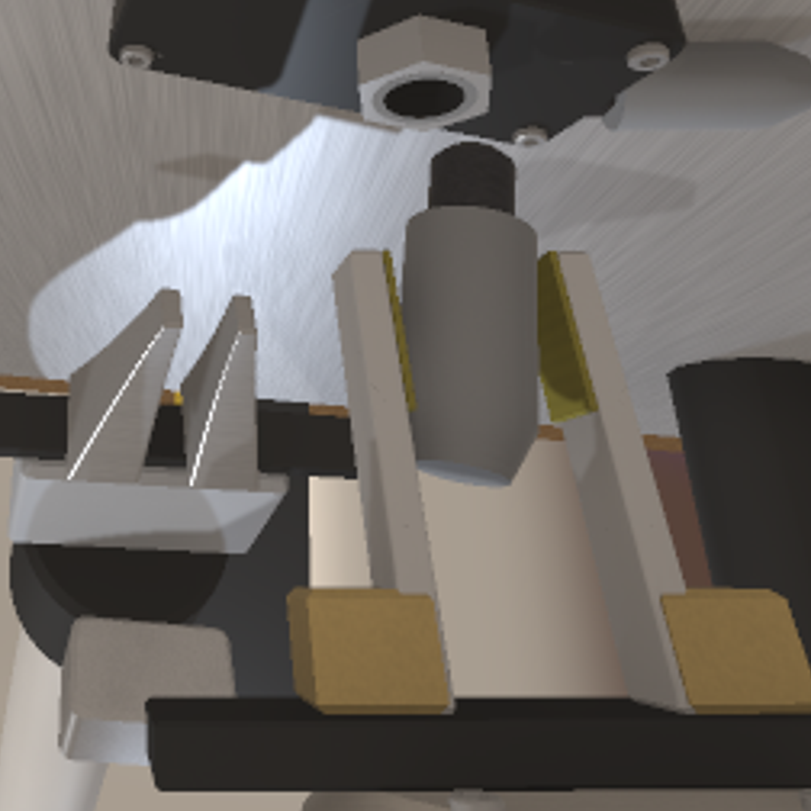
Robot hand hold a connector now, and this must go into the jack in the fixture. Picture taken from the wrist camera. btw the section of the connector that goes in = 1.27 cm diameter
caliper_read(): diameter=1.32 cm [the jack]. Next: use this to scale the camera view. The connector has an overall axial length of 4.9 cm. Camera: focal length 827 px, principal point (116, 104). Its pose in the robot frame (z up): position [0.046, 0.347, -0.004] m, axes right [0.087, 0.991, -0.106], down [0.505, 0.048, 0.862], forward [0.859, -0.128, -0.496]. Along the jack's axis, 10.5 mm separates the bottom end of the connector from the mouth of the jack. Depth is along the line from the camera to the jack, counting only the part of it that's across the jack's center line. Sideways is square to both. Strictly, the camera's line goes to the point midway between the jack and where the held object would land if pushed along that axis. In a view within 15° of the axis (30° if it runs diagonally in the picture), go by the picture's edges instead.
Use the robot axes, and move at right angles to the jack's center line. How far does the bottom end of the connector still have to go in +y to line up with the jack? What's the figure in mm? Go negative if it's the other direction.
-6.8
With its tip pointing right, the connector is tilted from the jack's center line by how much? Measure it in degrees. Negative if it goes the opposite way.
7
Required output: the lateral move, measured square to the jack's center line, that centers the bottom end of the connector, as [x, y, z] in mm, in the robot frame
[0.2, -6.8, 0.0]
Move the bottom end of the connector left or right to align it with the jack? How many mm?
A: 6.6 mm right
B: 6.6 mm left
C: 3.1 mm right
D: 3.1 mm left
B
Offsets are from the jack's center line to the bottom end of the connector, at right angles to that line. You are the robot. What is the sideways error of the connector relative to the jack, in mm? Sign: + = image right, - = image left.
+6.6 mm
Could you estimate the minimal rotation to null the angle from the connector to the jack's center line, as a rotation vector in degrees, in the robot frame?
[-8, 2, 0]
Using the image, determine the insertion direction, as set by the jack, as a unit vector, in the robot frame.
[0.00, 0.00, -1.00]
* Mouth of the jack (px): (423, 99)
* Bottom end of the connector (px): (472, 155)
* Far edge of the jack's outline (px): (426, 117)
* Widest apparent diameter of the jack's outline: 82 px
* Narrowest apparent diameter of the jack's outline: 39 px
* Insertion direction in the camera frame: [0.11, -0.86, 0.50]
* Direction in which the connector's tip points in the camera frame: [0.25, -0.83, 0.50]
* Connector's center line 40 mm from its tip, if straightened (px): (503, 411)
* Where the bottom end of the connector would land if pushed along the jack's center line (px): (466, 100)
